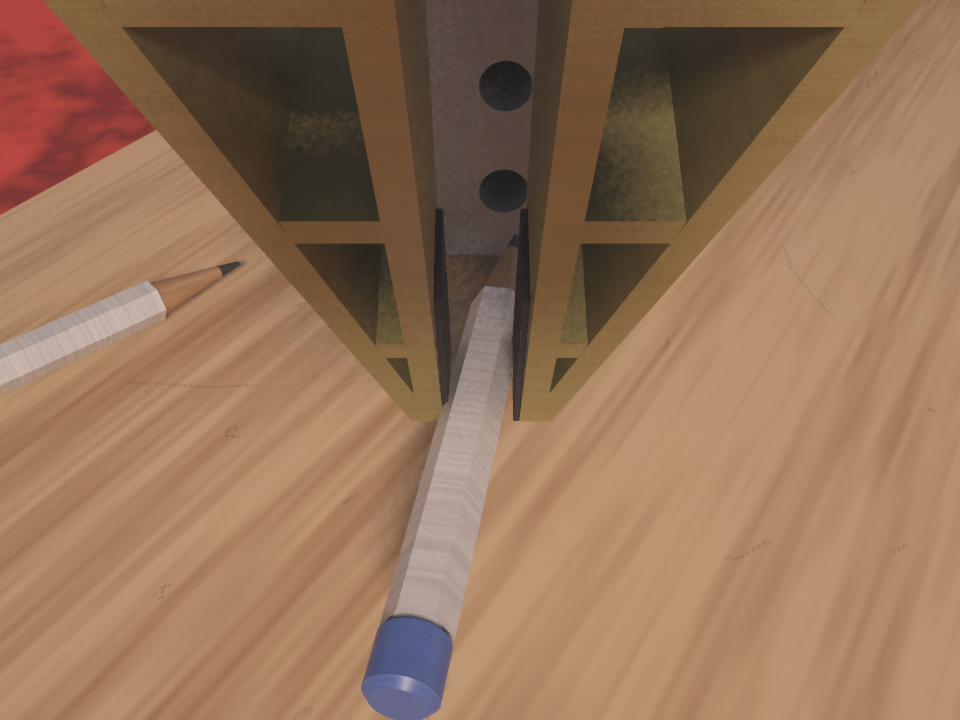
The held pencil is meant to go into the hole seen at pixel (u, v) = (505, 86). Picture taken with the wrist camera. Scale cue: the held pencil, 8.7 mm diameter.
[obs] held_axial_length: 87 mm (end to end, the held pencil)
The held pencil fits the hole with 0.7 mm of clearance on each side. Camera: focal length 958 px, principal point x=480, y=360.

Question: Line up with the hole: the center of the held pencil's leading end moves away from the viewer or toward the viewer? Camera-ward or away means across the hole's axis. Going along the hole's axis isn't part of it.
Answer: Toward

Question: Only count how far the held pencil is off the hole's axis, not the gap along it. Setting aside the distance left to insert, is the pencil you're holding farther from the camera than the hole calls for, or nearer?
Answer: Farther

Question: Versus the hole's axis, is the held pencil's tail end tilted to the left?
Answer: Yes

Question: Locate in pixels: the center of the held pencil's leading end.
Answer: x=516, y=235

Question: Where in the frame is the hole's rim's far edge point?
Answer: x=507, y=111

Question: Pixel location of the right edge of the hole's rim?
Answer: x=532, y=84

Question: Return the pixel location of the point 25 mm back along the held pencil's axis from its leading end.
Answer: x=492, y=328

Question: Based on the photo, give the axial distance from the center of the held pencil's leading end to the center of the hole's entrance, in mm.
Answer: 29.9

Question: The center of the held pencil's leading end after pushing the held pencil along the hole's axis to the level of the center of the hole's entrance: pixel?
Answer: x=511, y=149

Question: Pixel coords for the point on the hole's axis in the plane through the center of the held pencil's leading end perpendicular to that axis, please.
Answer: x=509, y=168
